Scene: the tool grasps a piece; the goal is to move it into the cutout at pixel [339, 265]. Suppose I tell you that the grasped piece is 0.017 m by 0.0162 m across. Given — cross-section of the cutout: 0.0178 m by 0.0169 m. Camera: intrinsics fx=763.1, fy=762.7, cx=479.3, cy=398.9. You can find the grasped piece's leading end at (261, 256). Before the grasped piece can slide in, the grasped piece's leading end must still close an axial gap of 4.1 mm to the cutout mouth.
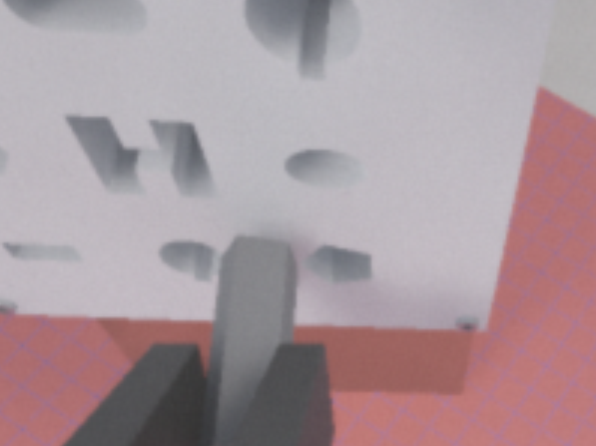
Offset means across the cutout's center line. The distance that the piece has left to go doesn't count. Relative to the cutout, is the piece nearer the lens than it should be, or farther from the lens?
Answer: Nearer
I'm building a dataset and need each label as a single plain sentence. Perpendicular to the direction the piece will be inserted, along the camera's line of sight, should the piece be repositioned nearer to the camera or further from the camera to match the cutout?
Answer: It should be repositioned further from the camera.
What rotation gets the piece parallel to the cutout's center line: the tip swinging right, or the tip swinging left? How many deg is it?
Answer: Right, 1°
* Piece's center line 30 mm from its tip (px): (249, 379)
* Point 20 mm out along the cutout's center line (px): (334, 340)
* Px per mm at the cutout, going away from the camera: 2.2
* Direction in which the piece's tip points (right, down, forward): [-0.03, -0.93, 0.37]
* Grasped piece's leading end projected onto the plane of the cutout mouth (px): (262, 240)
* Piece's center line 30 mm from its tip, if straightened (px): (246, 379)
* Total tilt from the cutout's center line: 1°
